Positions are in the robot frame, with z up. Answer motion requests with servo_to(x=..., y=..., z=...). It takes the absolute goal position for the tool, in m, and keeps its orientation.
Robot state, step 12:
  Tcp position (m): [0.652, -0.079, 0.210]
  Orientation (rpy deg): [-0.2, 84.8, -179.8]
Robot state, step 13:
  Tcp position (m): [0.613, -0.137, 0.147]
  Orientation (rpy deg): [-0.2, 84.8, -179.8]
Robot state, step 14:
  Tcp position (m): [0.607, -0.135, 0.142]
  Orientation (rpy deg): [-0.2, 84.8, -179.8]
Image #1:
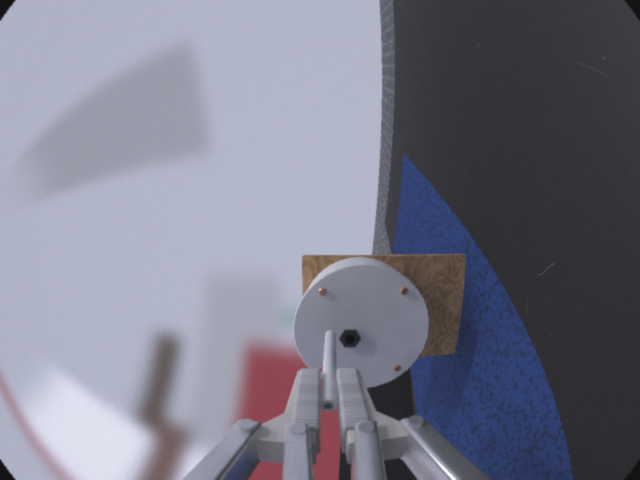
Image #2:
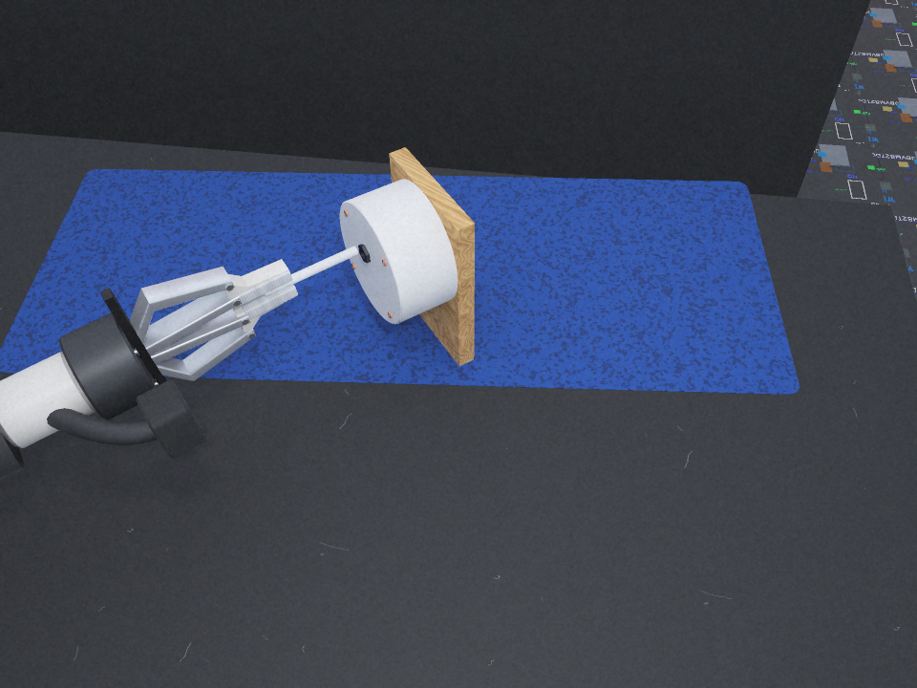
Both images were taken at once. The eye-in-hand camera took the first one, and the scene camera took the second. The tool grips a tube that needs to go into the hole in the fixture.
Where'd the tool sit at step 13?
[0.613, -0.137, 0.147]
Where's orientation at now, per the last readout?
[-0.2, 84.8, -179.8]
